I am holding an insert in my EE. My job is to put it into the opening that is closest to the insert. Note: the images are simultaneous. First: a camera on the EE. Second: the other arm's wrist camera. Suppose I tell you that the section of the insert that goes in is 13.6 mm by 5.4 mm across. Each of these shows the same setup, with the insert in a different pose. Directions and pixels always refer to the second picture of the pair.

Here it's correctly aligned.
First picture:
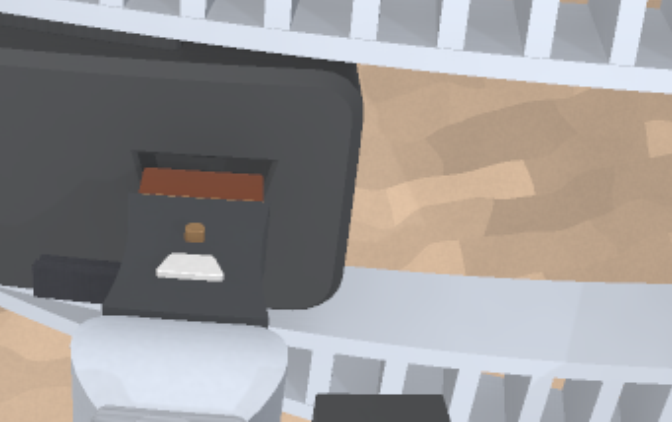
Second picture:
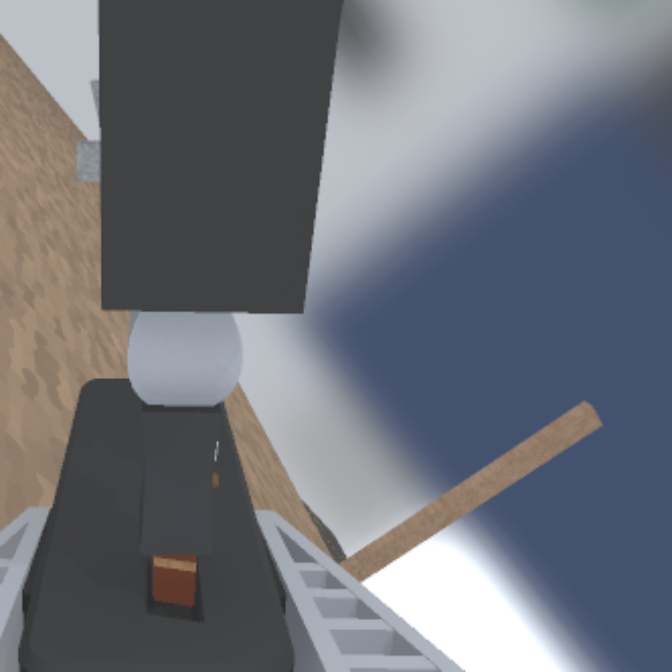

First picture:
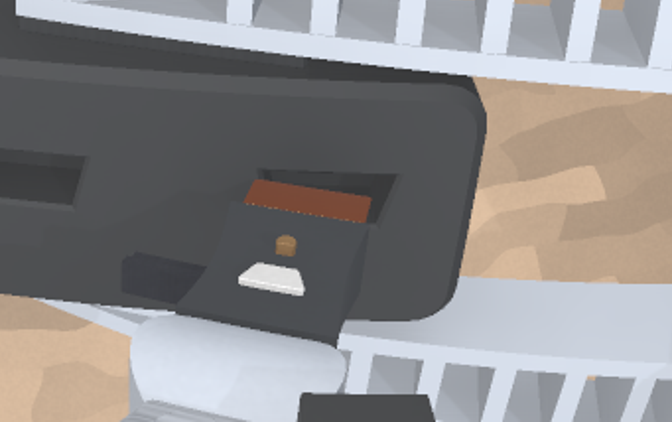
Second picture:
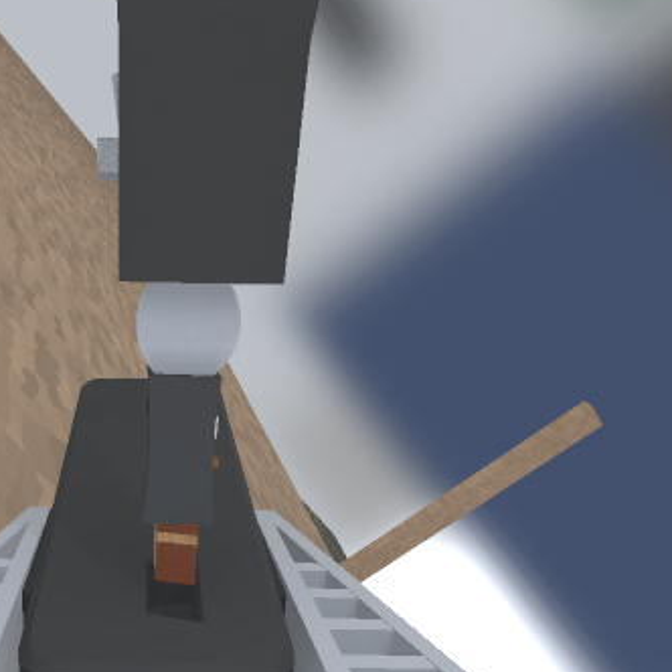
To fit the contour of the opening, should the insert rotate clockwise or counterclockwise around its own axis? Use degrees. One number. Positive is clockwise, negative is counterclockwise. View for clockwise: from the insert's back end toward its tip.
0

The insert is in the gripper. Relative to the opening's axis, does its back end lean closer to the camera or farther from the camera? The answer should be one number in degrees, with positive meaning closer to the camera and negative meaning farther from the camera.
-13
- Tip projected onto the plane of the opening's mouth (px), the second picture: (172,576)
